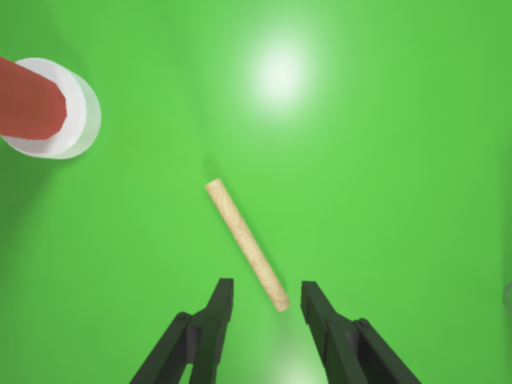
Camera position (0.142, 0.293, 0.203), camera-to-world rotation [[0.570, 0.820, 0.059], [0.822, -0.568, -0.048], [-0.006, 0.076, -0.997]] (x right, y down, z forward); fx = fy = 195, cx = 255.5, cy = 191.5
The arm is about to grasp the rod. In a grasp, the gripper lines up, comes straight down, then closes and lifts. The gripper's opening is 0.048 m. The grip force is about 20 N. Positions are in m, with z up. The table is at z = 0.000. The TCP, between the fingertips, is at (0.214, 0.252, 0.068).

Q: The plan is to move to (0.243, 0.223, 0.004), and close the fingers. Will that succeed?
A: No

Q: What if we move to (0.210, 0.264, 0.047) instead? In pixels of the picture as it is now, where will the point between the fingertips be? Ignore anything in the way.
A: (274, 265)

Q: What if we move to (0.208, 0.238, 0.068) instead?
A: (246, 295)
